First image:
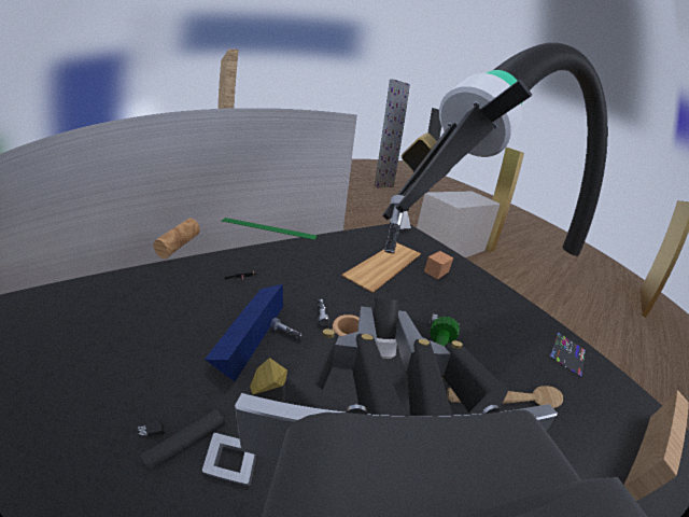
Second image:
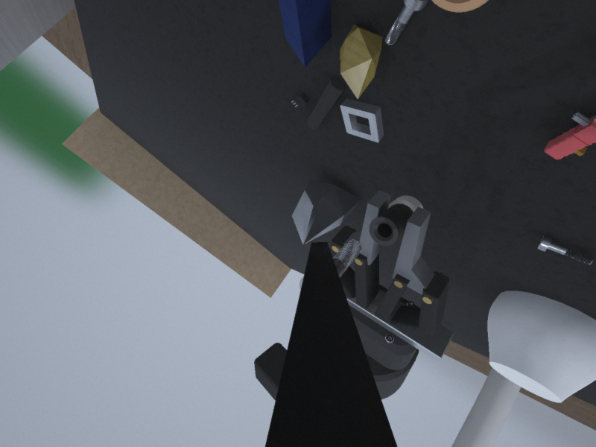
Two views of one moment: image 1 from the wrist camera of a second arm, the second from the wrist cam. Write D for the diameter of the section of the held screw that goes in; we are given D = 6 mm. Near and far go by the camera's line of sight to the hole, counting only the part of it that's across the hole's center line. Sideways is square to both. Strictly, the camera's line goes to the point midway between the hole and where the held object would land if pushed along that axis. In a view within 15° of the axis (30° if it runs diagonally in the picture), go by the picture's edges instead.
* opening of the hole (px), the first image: (387, 299)
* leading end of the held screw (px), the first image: (389, 252)
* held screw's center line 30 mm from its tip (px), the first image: (400, 202)
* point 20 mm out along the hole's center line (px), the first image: (391, 261)
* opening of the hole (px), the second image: (383, 231)
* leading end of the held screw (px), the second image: (354, 246)
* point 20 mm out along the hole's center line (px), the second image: (361, 249)
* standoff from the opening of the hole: 25.2 mm
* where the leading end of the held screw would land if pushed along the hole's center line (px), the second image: (383, 223)
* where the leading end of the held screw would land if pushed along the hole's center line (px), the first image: (384, 299)
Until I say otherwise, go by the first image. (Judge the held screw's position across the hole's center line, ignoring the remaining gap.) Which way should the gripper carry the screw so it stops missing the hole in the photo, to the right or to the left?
It should carry it to the right.
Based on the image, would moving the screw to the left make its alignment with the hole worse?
Yes
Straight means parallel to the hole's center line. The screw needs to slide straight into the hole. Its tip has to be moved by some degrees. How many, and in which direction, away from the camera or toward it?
3 degrees, away from the camera.
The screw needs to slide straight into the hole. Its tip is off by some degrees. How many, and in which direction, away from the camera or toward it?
3 degrees, toward the camera.
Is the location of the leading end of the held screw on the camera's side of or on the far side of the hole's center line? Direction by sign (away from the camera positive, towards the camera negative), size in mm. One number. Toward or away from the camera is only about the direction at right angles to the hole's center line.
+3.3
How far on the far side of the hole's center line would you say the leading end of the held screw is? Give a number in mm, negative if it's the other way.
+3.3
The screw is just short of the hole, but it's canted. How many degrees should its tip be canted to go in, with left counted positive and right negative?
-7°
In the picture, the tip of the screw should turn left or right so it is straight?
right
